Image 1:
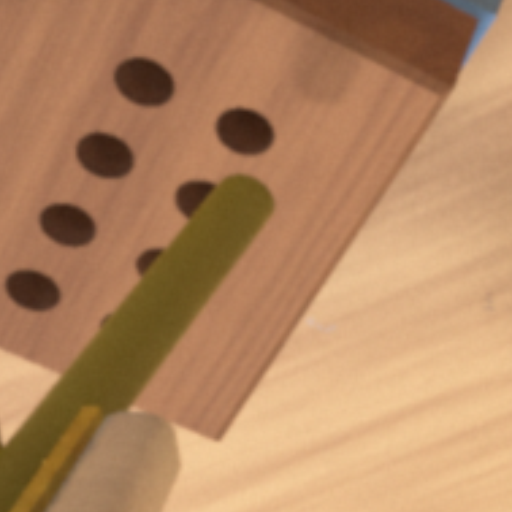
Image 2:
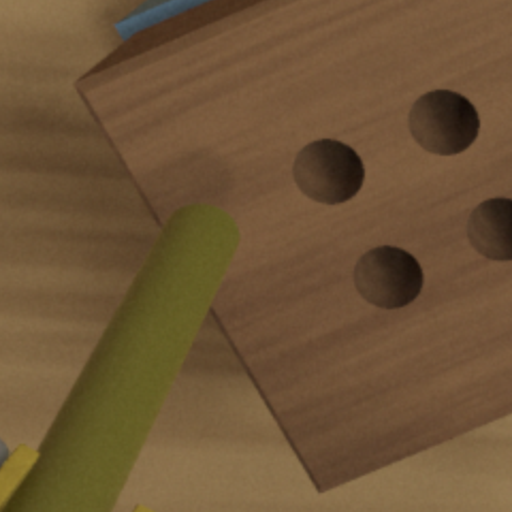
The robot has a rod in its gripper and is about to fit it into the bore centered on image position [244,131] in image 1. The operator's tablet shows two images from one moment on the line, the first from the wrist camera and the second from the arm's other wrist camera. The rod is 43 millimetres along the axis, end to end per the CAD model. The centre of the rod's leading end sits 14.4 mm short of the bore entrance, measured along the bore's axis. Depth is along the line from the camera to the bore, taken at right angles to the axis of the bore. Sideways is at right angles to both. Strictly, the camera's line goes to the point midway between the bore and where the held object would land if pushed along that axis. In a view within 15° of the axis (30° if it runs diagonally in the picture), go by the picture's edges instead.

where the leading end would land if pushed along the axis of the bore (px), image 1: [292, 112]
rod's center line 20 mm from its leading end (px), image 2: [121, 389]
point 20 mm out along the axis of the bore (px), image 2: [255, 276]

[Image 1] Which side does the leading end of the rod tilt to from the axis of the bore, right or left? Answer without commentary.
right

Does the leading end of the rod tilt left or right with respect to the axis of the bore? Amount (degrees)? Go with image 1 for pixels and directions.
7 deg right
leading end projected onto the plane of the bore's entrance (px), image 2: [259, 163]
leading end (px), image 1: [245, 199]
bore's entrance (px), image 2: [328, 171]
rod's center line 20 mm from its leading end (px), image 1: [135, 341]

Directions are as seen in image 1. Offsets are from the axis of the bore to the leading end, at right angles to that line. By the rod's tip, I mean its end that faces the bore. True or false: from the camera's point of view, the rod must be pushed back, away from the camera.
True

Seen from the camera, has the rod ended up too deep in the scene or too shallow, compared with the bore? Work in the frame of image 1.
Too shallow
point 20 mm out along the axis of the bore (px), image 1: [172, 258]
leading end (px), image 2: [201, 235]
